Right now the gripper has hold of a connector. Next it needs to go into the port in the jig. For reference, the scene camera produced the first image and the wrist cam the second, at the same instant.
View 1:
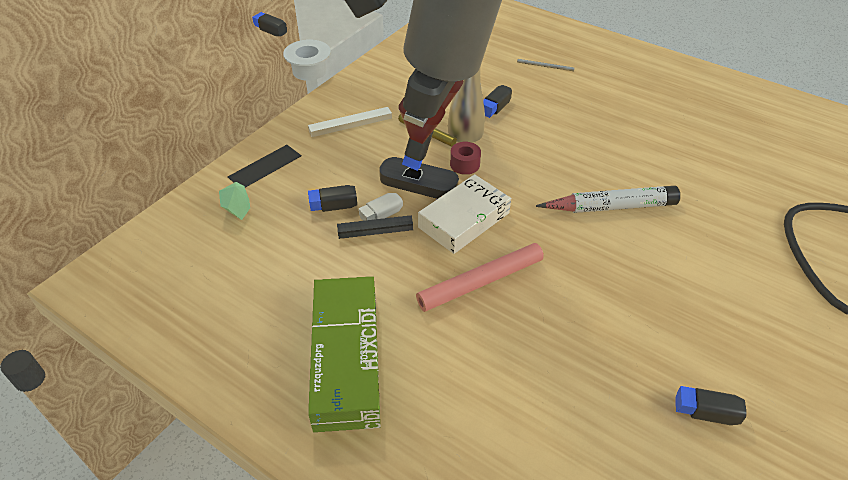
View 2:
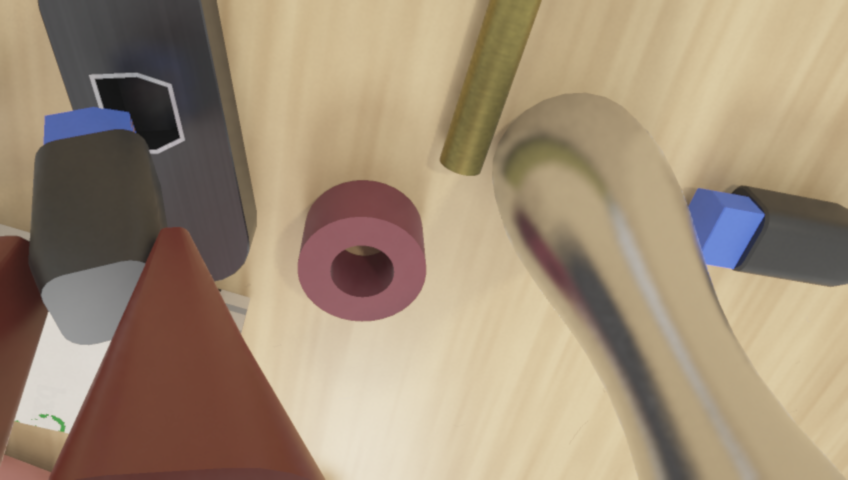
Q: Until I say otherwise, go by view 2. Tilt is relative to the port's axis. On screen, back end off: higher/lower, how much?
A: Lower, 9.5°
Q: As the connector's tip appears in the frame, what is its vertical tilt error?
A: Tip tilted up
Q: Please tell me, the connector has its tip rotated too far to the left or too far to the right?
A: Too far to the left.
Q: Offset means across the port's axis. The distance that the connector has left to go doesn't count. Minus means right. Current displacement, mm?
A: 3.6 mm
